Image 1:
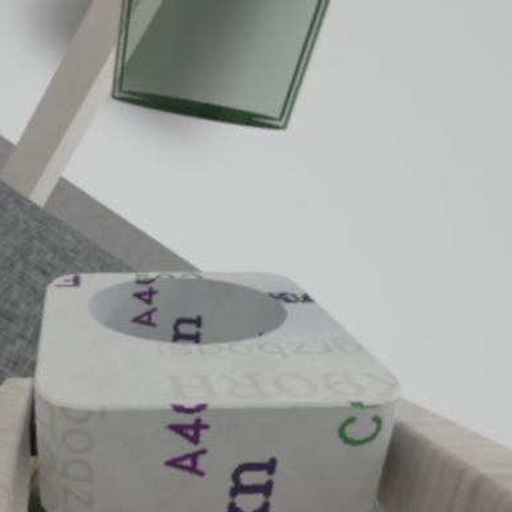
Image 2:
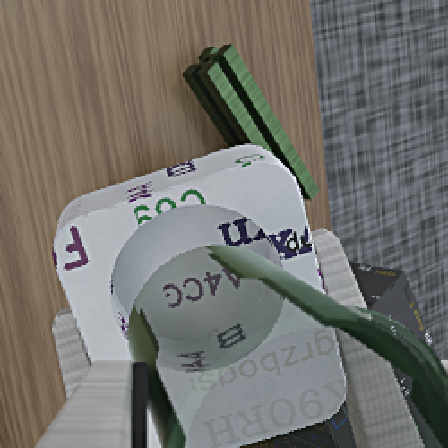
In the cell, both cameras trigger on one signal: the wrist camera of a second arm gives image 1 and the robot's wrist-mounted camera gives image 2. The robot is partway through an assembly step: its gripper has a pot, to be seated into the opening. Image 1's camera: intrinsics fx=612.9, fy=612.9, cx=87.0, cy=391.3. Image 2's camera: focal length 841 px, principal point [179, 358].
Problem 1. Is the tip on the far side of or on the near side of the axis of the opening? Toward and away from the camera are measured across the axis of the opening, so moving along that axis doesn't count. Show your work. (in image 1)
Image 1: tip at [197, 112], opening at [184, 306]
Image 2: tip at [213, 329], opening at [198, 291]
Let g be the gap along the axis, d the offset away from image 1's camera, and s the offset to the right in image 1
s ≈ -0.1 mm
In image 1 it looks 28.7 mm out along the axis: 0.94 g + 0.33 d = 28.7
In image 2 it looks 6.2 mm out along the axis: 0.33 g - 0.93 d + 0.16 s = 6.2
Solving: g = 29.2 mm, d = 3.7 mm
Answer: far side

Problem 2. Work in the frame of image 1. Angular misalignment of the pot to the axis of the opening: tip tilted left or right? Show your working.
Tip at [197, 112]
10 mm back along its center line: [214, 36]
If it were straight, that would be at [203, 35]
The difference has a component of 11.6 px right
At about 7.16 px/mm, that's 11.6 / 7.16 = 1.6 mm
Its back end leans asin(1.6 / 10) = 9° that way, so its tip points left
Answer: left
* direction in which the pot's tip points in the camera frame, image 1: [-0.15, 0.86, 0.48]
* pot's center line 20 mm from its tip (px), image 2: [255, 381]
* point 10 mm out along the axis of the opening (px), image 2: [203, 309]
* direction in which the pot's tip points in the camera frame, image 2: [-0.23, -0.37, 0.90]
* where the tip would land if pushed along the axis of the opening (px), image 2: [195, 272]
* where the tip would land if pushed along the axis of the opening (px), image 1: [184, 298]
